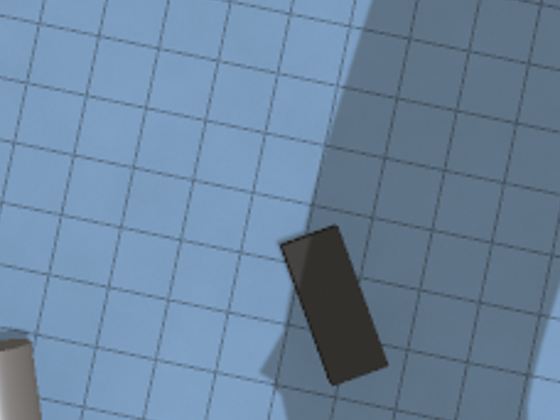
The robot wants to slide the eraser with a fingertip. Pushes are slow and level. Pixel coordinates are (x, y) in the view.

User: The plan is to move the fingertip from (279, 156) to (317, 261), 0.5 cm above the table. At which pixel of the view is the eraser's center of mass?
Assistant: (333, 304)

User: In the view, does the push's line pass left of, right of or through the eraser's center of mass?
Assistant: Through it

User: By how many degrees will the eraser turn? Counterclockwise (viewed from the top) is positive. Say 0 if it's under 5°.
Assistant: 0
